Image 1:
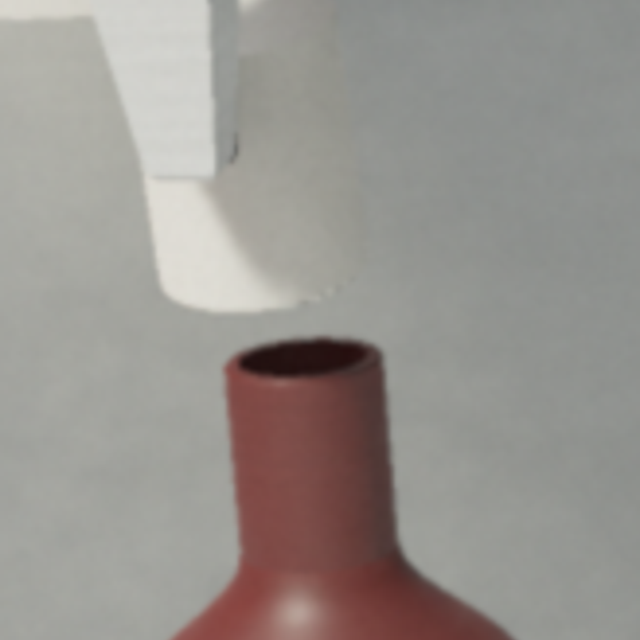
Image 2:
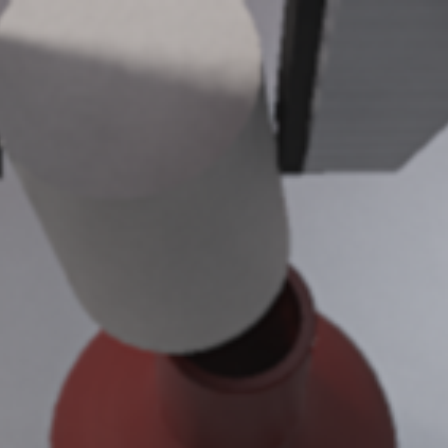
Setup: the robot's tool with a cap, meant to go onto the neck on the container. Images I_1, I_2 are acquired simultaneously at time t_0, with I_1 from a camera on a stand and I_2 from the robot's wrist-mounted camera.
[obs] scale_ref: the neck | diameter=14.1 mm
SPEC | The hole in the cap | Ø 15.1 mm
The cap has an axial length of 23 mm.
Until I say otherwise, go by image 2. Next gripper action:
Swing the cap's back end 9 deg right, pivoting on its bottom. Move the cap 4.9 mm right and 1.0 mm to the near side. Then slide it straight on.

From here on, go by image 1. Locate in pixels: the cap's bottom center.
(265, 269)

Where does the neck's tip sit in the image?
(303, 358)

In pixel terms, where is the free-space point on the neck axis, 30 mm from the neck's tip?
(274, 22)

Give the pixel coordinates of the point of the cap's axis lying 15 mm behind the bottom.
(241, 107)

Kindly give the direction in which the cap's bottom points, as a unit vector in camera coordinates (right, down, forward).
[0.14, 0.92, 0.36]

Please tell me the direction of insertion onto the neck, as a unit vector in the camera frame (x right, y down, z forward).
[0.08, 0.97, 0.22]

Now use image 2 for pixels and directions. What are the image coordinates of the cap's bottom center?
(177, 246)

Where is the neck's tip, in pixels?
(235, 315)

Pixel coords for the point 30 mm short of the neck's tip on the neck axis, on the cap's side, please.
(249, 113)

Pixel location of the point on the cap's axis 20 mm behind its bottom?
(130, 97)

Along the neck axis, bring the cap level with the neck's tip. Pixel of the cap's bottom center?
(178, 300)

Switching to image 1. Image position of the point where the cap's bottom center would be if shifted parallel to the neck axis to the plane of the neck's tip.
(275, 374)

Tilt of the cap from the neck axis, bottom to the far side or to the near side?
far side

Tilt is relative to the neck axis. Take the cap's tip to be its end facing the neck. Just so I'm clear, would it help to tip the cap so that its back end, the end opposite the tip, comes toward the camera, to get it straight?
No
